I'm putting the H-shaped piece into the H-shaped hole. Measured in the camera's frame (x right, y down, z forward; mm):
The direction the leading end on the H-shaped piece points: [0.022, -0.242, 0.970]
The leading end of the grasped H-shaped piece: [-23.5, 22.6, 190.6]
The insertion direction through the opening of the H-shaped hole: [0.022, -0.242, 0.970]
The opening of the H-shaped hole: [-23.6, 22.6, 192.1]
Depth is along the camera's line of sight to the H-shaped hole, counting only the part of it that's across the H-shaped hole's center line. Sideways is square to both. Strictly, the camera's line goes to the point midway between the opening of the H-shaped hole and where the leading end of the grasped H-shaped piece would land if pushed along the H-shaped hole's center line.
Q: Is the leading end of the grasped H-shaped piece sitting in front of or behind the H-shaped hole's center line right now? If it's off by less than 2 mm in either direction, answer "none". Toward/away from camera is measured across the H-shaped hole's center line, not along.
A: none
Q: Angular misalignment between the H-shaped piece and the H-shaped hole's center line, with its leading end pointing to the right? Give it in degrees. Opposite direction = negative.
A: 0
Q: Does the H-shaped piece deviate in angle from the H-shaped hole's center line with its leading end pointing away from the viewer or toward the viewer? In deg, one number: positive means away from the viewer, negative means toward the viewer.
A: 0
